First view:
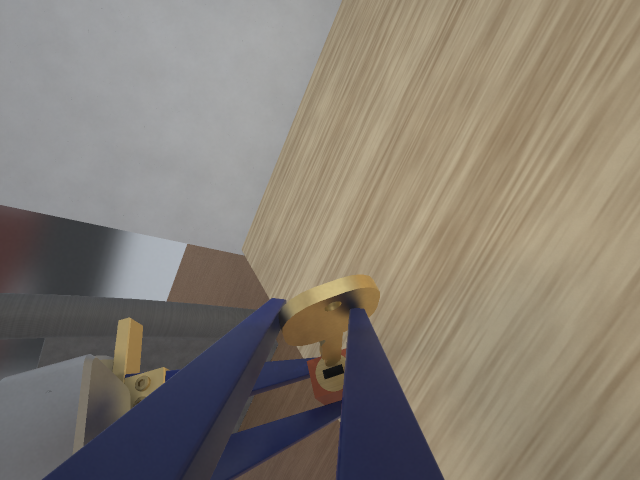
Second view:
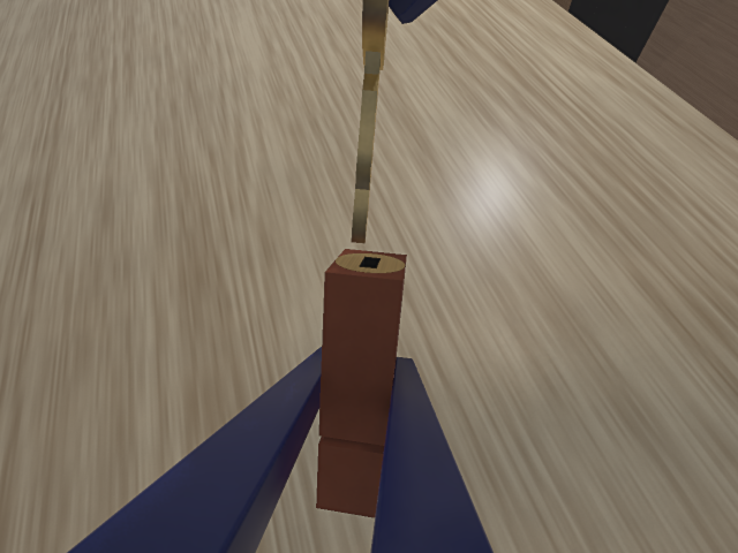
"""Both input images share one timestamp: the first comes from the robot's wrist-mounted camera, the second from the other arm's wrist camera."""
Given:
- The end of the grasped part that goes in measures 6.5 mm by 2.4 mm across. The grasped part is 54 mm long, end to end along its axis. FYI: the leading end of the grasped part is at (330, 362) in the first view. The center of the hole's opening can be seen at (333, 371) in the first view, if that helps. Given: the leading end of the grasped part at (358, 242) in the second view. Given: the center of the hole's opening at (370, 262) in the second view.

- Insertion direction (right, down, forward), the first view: [0.17, 0.55, 0.82]
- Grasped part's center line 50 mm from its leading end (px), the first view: (330, 298)
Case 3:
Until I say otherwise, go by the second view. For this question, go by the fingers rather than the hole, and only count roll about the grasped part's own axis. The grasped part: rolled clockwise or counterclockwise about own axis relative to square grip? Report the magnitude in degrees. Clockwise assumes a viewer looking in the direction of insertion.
Counterclockwise, 29 deg
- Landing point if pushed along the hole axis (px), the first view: (331, 364)
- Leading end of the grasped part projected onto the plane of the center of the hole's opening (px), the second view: (357, 260)
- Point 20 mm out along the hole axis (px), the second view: (378, 144)
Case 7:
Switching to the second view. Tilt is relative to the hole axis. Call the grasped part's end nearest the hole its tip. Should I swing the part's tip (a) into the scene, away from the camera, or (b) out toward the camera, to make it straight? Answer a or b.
a
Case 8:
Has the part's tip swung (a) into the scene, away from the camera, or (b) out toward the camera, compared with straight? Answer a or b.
b
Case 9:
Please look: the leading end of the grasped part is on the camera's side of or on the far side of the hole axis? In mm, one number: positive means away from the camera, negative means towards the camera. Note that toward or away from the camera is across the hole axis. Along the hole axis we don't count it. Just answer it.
0
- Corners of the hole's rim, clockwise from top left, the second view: (364, 256), (381, 258), (376, 269), (358, 267)
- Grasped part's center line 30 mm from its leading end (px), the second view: (373, 61)
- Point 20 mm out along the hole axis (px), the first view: (323, 358)
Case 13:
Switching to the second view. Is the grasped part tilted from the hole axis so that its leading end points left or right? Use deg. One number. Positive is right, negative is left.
-1
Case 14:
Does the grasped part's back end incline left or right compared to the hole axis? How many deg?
Right, 1 deg
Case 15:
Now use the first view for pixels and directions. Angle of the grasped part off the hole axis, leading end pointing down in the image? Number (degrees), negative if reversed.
3
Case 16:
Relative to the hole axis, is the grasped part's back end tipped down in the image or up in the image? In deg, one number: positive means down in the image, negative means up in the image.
-3
